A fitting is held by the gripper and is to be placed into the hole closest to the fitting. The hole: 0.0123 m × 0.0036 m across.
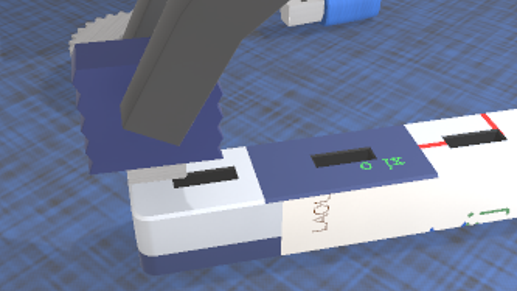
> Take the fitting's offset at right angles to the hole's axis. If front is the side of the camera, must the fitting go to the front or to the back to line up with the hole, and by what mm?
To the back, 1.5 mm.
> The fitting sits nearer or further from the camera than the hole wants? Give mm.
Nearer, 1.5 mm.
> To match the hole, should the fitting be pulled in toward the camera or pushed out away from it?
Pushed out
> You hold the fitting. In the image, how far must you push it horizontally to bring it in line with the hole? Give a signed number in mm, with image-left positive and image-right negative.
-9.3 mm
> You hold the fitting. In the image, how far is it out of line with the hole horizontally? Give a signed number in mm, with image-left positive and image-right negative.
+9.3 mm
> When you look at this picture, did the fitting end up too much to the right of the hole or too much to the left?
left
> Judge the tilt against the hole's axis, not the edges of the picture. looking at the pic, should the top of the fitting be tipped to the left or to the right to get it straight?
left
